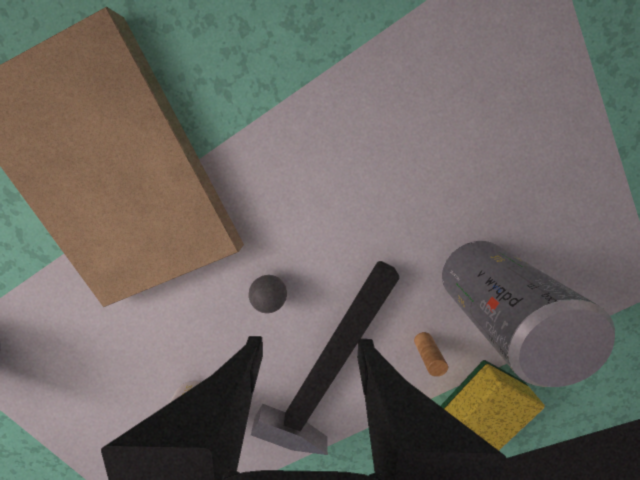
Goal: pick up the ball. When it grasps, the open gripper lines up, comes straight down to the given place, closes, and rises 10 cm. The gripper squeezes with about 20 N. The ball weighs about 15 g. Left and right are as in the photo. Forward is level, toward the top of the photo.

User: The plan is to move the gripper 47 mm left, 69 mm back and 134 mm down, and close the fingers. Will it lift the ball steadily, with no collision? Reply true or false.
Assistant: false

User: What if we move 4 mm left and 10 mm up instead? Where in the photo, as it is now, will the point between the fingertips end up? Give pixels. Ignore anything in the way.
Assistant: [300, 360]

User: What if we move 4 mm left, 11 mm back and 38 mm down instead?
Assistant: [305, 321]
